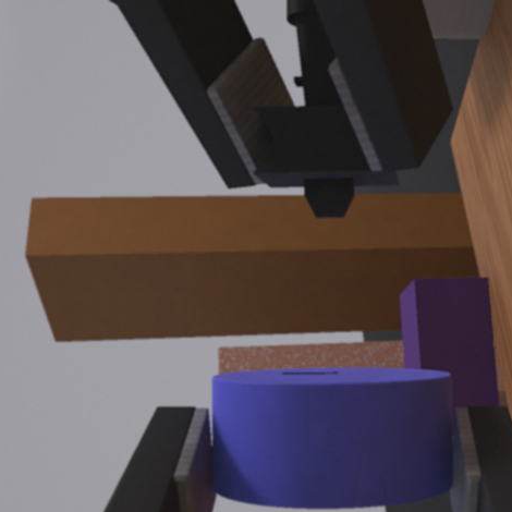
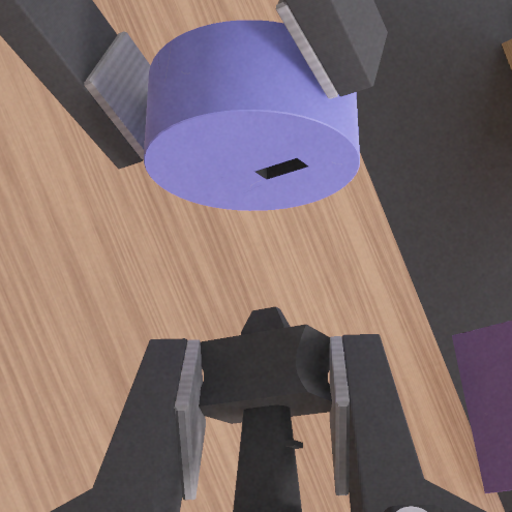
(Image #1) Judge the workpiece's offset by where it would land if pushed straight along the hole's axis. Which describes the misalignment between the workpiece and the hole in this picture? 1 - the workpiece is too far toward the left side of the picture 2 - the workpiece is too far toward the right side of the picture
2
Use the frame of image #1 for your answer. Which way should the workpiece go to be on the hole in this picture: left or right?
left
